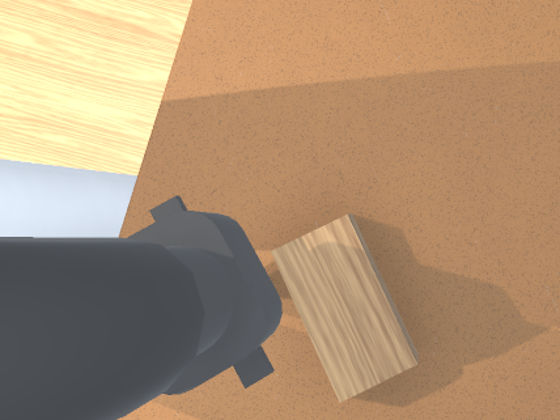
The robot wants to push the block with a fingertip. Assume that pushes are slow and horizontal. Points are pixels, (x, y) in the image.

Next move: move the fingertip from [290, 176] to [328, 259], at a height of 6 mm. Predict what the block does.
It slides along with almost no turn.
